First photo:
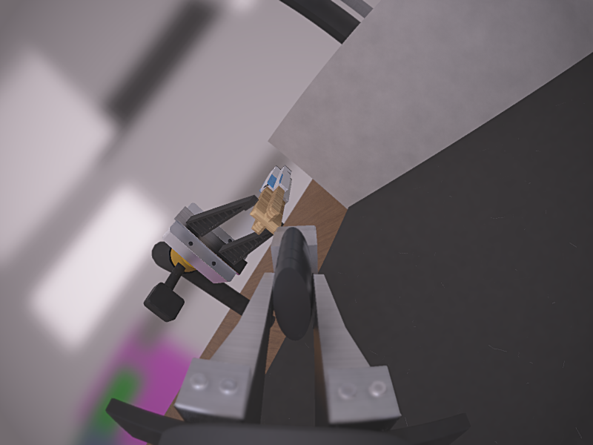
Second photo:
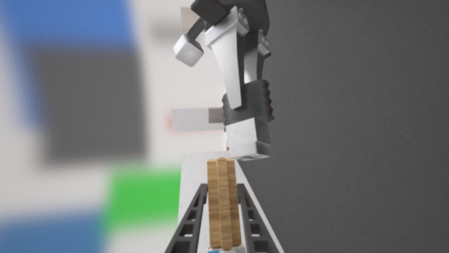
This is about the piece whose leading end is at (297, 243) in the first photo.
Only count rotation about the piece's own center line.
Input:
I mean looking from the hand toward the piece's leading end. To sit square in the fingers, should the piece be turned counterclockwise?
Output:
no
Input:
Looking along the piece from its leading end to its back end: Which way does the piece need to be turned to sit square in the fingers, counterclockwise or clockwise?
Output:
counterclockwise
